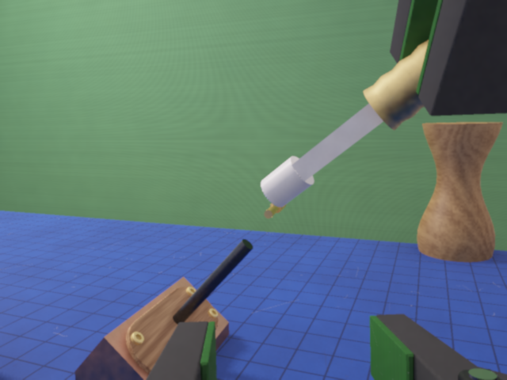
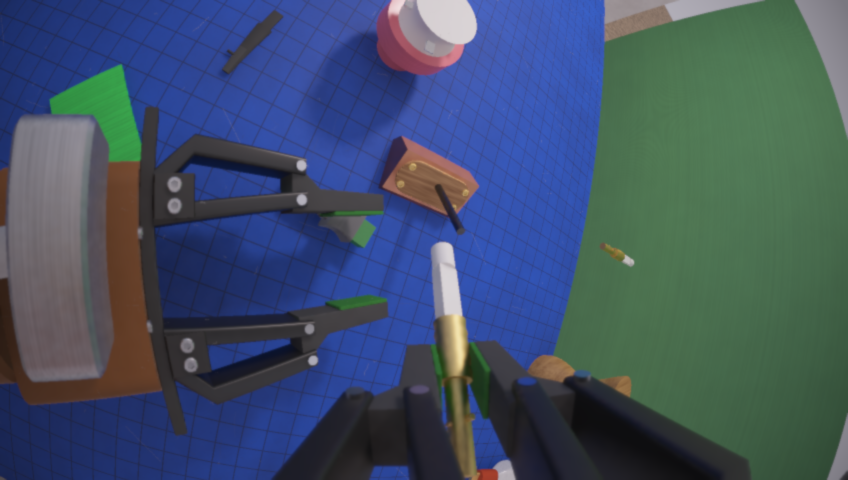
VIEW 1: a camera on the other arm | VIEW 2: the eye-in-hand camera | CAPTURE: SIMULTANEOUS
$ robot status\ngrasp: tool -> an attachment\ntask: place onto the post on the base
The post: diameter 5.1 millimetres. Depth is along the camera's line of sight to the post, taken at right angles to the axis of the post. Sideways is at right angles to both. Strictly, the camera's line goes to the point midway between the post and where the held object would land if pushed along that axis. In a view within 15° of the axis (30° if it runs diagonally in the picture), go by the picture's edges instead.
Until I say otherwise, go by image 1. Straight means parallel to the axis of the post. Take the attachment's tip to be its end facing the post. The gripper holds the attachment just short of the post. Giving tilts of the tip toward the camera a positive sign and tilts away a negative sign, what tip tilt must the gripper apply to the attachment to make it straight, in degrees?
+8°
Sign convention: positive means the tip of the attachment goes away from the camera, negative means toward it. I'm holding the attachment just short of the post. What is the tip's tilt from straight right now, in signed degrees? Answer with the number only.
8
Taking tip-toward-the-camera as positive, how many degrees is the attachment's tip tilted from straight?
-8 degrees
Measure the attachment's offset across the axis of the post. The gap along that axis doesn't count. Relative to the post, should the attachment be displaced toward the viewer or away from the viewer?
Away from the viewer
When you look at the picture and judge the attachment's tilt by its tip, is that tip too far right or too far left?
The tip is too far left.
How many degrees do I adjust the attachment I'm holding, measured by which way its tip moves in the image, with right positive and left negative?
9°
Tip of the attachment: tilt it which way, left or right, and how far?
9° to the right
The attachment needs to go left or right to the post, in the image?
Right
